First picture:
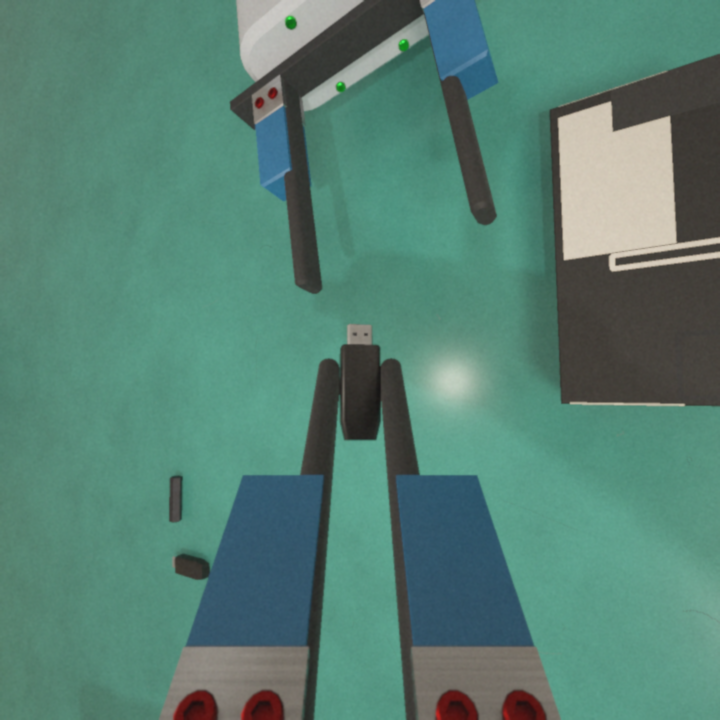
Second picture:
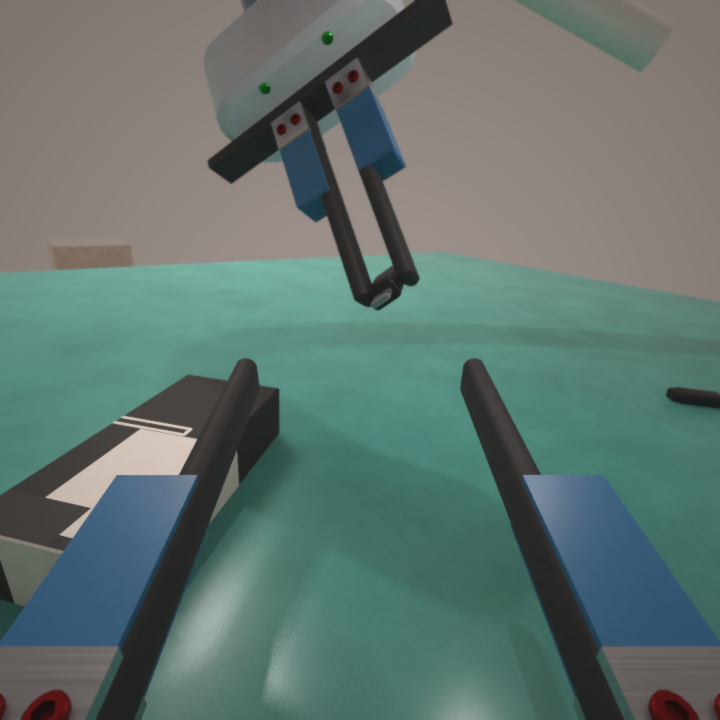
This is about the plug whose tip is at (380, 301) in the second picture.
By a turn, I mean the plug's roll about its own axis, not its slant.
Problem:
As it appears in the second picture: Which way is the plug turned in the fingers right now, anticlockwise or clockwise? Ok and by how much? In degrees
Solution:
8° anticlockwise
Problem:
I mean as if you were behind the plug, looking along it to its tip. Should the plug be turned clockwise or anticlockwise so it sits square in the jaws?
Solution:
anticlockwise
